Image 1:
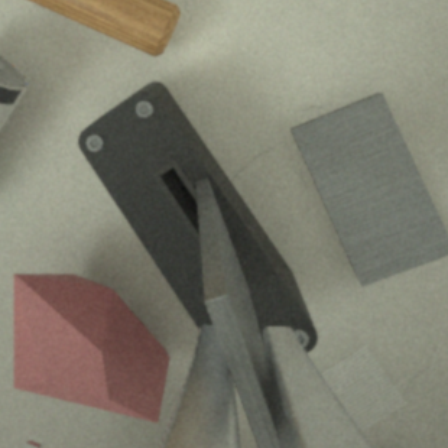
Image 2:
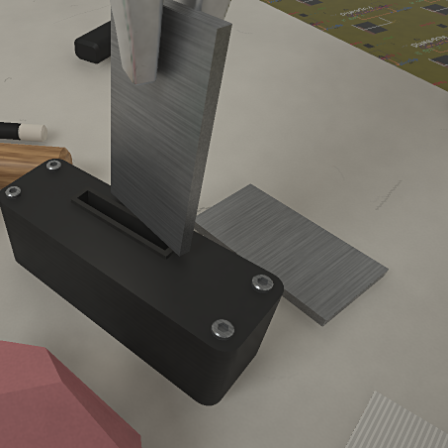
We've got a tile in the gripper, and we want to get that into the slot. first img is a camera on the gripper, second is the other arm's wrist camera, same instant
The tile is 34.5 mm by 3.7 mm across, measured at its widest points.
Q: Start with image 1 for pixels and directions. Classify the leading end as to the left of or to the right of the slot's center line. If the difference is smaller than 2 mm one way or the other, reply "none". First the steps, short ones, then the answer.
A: Leading end at x=221, y=234, slot at x=199, y=221
Gap along the axis ≈ 0.6 mm
Pushed straight in, it lands at x=221, y=233
Its miss has a component of 21.3 px to the right
Scale that way ≈ 3.33 px/mm
Offset = 21.3 / 3.33 = 6.4 mm
Final answer: right

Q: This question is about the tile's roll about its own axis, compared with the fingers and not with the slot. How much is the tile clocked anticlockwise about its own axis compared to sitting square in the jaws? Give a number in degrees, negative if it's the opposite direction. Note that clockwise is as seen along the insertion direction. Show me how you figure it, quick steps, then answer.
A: Across its leading end, its midline runs from x=216, y=236 to x=227, y=232
Square in the fingers, that would run from x=215, y=234 to x=228, y=234
So it's rolled about 18° anticlockwise
Final answer: 18

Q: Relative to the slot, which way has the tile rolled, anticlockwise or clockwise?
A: clockwise

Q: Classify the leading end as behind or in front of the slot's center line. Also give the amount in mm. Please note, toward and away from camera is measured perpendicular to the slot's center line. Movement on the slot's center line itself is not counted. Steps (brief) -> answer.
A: Image 1: leading end at x=221, y=234, slot at x=199, y=221
Image 2: leading end at x=147, y=220, slot at x=123, y=218
Let g be the gap along the axis, d the offset away from image 1's camera, and s the offset to the right in image 1
s ≈ 6.4 mm
In image 1 it looks 3.3 mm out along the axis: 0.39 g + 0.92 d - 0.05 s = 3.3
In image 2 it looks -0.7 mm out along the axis: 0.73 g - 0.66 d + 0.21 s = -0.7
Solving: g = 0.5 mm, d = 3.7 mm
Final answer: behind, 3.7 mm

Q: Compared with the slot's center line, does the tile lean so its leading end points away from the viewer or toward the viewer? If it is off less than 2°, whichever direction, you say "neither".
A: neither

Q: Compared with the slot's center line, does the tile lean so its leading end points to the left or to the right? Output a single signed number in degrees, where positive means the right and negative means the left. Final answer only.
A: -2

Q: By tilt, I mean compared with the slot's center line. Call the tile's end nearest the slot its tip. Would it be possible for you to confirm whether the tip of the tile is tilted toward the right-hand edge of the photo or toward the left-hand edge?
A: It is tilted toward the left-hand edge.

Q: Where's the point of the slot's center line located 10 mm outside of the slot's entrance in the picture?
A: x=199, y=236

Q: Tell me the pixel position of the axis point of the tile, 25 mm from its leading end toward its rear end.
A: x=230, y=280

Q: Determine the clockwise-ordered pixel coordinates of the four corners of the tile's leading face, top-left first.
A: x=195, y=181, x=207, y=177, x=248, y=288, x=236, y=292

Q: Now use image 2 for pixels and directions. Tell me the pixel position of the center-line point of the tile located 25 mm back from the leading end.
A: x=152, y=149

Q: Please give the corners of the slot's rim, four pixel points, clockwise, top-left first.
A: x=76, y=198, x=87, y=190, x=175, y=240, x=165, y=250

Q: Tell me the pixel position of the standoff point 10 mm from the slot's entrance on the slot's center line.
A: x=123, y=193

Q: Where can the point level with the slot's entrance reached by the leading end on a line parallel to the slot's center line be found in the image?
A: x=147, y=221

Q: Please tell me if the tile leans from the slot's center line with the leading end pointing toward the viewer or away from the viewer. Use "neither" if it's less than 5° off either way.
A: neither
